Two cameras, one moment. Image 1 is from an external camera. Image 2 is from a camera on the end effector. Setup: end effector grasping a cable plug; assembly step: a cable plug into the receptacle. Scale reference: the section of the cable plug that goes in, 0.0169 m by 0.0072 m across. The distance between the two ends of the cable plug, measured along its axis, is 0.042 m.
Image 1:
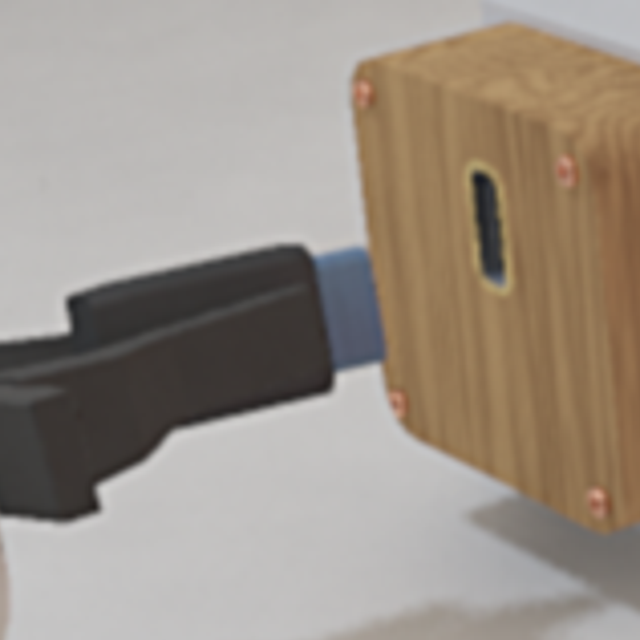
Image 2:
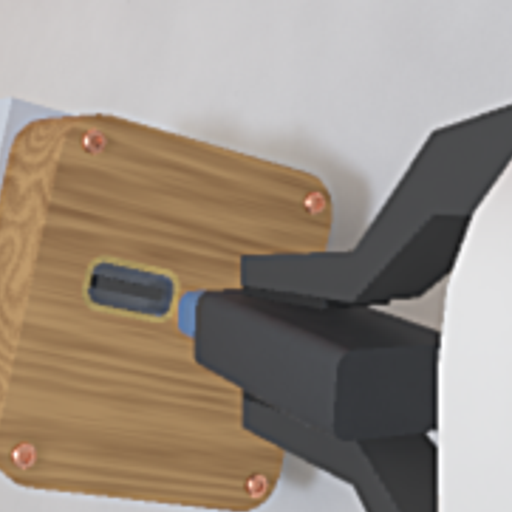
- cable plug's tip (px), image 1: (369, 303)
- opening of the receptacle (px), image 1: (488, 228)
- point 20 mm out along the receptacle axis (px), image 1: (368, 263)
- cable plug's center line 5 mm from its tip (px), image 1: (337, 311)
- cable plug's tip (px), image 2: (223, 310)
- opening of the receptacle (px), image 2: (132, 289)
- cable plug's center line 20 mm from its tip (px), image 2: (296, 342)
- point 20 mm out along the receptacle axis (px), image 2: (190, 305)
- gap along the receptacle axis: 20.7 mm
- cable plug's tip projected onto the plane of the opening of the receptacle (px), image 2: (159, 293)
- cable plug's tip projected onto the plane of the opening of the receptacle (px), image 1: (494, 266)

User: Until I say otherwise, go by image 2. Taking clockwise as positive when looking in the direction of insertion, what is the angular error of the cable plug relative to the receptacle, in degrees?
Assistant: -13°

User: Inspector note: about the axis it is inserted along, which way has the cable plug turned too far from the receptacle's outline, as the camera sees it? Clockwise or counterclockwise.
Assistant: counterclockwise

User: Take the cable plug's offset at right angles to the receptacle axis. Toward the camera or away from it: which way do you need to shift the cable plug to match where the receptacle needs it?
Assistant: Toward

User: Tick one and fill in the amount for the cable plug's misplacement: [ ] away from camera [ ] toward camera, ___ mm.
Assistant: Away from camera, 5.8 mm

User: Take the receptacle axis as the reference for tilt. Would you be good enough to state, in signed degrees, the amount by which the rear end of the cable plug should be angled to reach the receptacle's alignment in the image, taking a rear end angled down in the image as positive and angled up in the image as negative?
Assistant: -5°

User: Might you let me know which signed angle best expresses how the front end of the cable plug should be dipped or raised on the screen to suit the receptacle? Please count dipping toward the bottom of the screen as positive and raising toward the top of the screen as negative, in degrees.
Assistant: +5°

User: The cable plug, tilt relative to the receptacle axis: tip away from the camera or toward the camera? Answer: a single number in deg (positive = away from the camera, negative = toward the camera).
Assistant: 1
